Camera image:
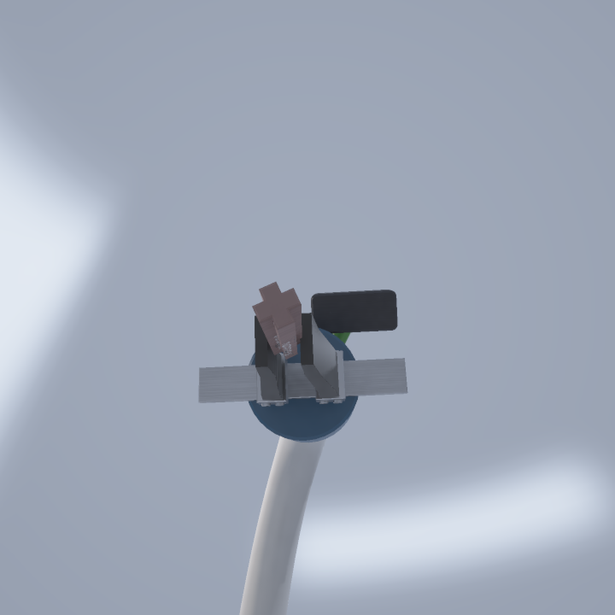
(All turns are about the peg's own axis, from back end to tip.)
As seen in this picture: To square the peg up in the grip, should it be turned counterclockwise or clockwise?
Clockwise
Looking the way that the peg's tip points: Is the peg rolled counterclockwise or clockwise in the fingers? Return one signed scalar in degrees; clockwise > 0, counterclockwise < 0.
22
